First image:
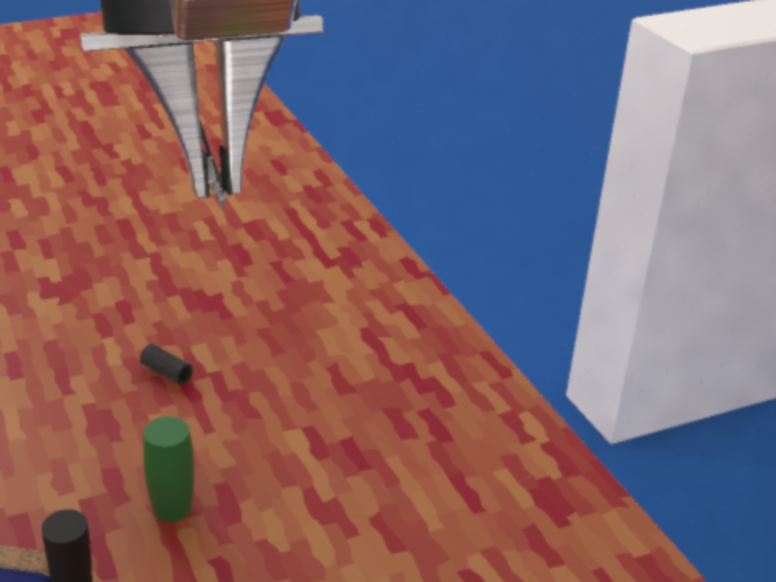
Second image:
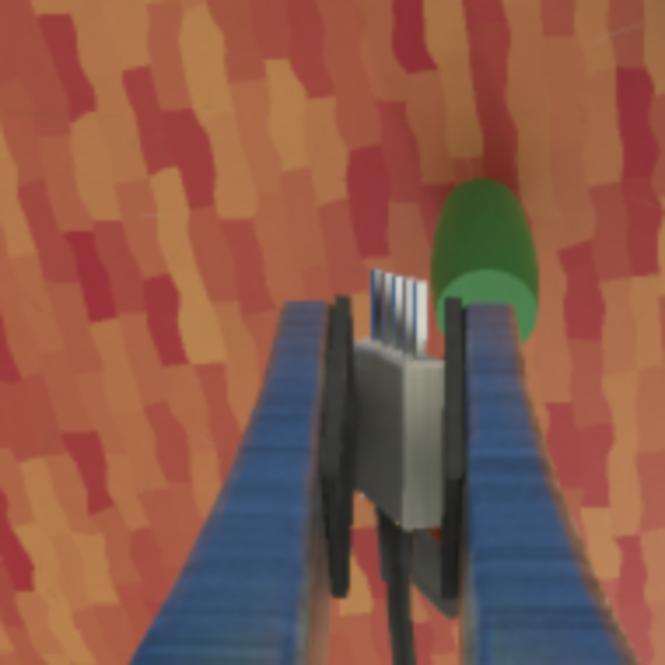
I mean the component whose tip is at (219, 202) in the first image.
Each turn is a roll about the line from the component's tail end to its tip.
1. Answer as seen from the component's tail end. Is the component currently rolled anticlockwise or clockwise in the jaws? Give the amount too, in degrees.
20 degrees clockwise
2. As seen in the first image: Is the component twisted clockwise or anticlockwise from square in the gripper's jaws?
Anticlockwise
